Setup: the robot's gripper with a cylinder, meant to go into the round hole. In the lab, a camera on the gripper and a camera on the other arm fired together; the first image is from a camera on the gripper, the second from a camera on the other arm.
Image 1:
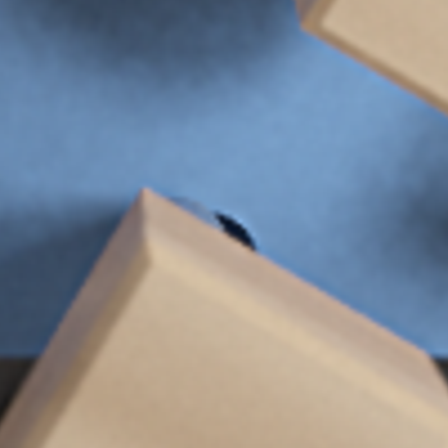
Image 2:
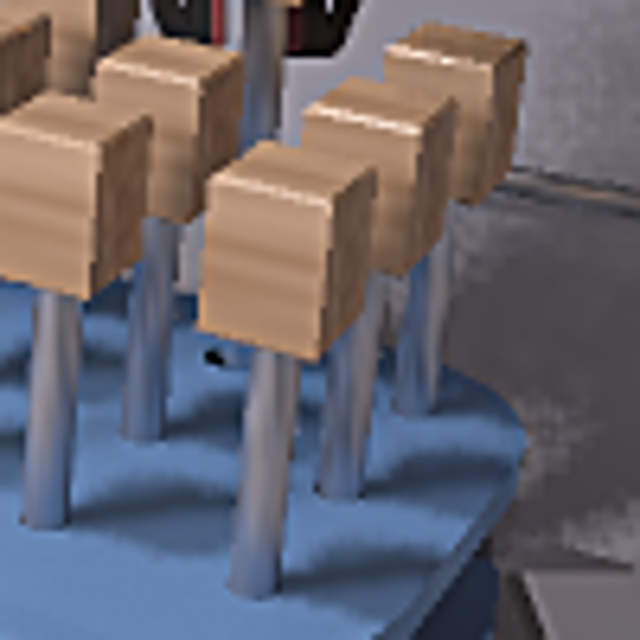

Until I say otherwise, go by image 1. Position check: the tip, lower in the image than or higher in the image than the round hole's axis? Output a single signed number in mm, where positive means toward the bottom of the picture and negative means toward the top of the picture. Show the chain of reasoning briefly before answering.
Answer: Tip at [176, 244], round hole at [205, 264]
Gap along the axis ≈ 0.3 mm
Pushed straight in, it lands at [176, 243]
Its miss has a component of 21.2 px toward the top of the picture
Scale that way ≈ 20.61 px/mm
Offset = 21.2 / 20.61 = 1.0 mm
Answer: -1.0

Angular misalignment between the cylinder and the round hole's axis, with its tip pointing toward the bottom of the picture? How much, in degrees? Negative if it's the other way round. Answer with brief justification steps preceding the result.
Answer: Tip at [176, 244]
30 mm back along its center line: [190, 342]
If it were straight, that would be at [166, 398]
The difference has a component of 54.6 px toward the top of the picture
At about 25.71 px/mm, that's 54.6 / 25.71 = 2.1 mm
Its back end leans asin(2.1 / 30) = 4° that way, so its tip points toward the bottom of the picture
Answer: 4
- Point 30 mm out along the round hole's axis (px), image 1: [203, 422]
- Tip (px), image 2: [240, 360]
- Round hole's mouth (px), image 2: [226, 358]
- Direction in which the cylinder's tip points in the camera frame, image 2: [-0.01, 0.91, 0.41]
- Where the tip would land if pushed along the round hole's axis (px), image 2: [240, 362]

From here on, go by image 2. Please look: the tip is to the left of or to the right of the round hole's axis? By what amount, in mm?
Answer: Right, 1.6 mm

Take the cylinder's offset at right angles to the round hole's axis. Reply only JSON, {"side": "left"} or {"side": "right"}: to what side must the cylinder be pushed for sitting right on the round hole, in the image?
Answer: {"side": "left"}

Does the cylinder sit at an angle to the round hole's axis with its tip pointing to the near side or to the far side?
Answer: Far side

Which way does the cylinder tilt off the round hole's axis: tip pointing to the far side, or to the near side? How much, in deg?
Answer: Far side, 4°
